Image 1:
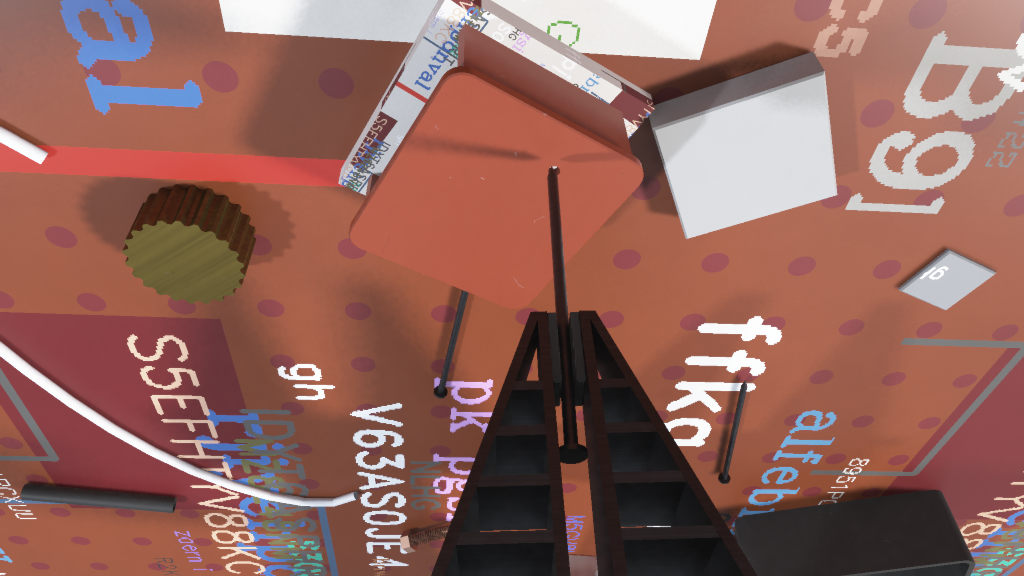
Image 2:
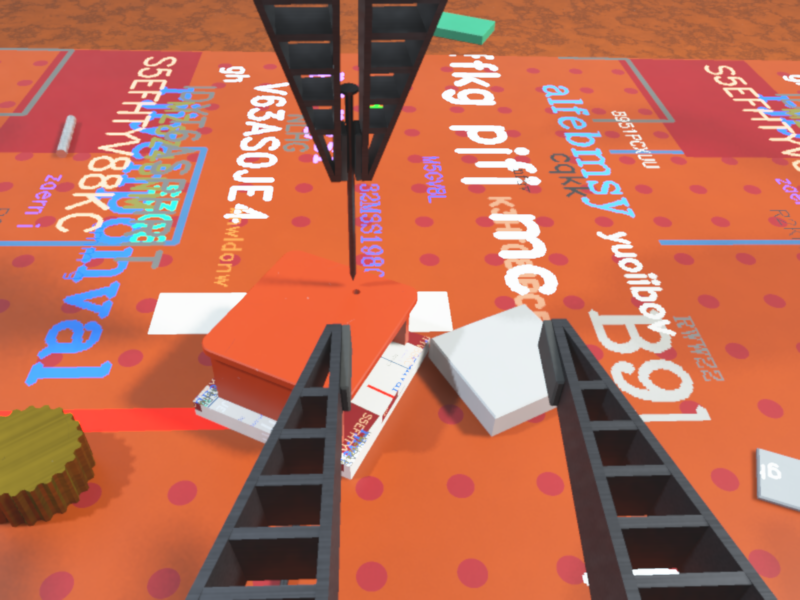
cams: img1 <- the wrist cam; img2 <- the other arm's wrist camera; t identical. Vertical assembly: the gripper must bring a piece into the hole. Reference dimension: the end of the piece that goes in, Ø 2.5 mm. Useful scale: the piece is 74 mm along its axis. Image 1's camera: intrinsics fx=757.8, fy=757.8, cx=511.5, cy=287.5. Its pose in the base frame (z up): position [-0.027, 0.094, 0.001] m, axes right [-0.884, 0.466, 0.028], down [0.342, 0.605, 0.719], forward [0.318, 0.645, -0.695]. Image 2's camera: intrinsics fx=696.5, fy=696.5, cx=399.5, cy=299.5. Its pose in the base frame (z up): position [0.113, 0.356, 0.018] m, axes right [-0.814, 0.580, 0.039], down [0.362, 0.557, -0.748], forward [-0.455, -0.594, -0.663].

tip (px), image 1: (551, 167)
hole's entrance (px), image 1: (554, 171)
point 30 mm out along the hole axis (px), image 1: (563, 258)
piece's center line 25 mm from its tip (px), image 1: (557, 244)
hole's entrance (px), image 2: (356, 291)
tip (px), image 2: (353, 280)
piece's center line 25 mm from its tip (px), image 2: (351, 225)
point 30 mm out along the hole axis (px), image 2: (356, 222)
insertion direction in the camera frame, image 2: [-0.04, 0.75, 0.66]
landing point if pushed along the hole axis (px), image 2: (353, 286)
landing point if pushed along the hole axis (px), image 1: (551, 160)
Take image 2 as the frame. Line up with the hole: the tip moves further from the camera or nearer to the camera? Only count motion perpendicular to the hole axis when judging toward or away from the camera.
nearer
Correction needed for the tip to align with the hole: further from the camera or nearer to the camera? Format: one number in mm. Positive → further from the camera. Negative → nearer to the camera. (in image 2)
-3.1
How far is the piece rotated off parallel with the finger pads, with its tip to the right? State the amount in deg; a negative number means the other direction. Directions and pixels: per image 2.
0.9
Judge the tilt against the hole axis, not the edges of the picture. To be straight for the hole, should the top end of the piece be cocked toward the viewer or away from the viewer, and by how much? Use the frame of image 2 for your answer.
Away from the viewer, 3.7°
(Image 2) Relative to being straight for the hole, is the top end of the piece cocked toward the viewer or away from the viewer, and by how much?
Toward the viewer, 3.7°
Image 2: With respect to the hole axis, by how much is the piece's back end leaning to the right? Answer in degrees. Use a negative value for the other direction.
-0.6
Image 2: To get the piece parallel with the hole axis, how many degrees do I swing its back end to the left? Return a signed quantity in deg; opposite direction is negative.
-0.6
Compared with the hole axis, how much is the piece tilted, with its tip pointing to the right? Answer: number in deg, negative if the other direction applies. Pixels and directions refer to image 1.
1.4
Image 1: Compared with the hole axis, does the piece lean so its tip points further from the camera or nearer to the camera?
nearer
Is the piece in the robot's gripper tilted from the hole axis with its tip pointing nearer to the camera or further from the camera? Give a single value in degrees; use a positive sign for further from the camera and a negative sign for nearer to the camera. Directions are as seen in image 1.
-3.5
